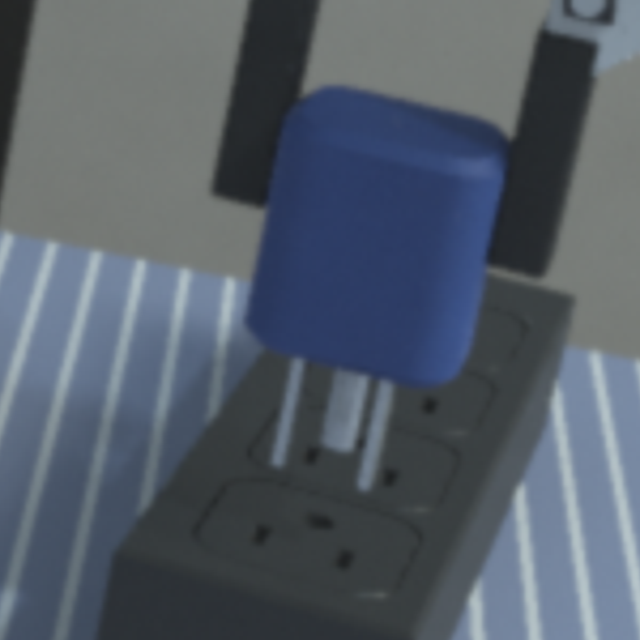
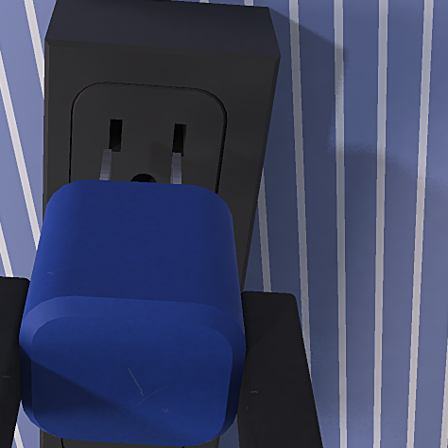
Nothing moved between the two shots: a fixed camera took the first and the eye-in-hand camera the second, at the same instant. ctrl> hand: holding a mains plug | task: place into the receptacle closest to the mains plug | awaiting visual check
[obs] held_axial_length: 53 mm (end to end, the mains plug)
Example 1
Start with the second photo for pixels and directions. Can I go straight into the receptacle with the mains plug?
Not yet. Shift the mains plug 0.8 mm right and 1.2 mm farther from the camera. Then slide it straight in.
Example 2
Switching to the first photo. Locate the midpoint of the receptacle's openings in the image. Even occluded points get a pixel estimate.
(308,534)
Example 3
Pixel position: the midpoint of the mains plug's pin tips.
(329,460)
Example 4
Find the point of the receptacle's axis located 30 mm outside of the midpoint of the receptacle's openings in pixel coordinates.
(348,350)
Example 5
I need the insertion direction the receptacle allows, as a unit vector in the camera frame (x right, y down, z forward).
[-0.14, 0.95, 0.29]
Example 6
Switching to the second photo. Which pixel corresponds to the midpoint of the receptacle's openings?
(145,160)
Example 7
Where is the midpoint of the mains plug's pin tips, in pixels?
(140,188)
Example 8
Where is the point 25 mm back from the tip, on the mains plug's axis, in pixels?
(136,265)
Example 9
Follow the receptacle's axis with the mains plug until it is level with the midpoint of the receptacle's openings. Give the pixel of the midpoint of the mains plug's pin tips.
(141,155)
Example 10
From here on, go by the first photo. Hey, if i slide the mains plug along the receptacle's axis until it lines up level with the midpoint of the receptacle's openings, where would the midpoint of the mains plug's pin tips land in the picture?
(312,539)
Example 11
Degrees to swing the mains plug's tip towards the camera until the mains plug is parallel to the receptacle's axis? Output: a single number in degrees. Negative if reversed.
0
